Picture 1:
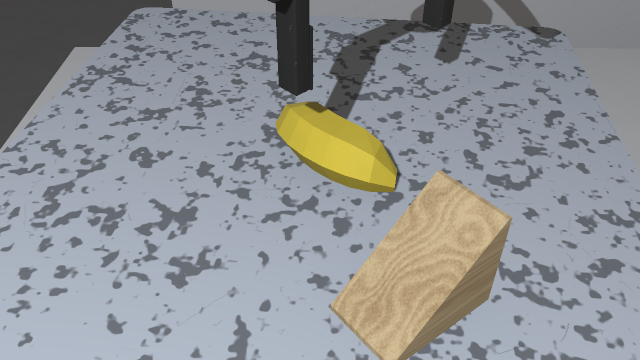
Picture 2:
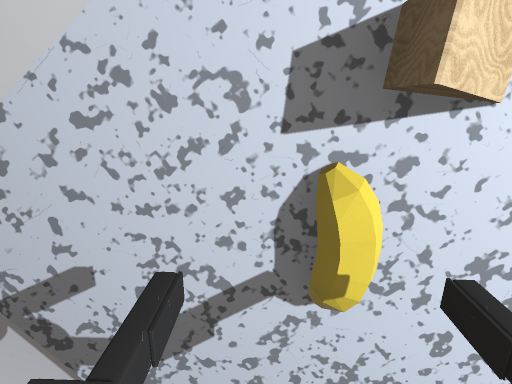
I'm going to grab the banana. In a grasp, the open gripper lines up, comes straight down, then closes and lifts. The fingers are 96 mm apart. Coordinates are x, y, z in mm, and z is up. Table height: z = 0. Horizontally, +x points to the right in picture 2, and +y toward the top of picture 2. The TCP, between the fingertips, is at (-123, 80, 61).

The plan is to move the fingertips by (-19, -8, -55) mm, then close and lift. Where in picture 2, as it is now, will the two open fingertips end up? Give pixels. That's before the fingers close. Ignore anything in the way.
(176, 238) and (348, 242)

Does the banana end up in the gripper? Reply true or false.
false
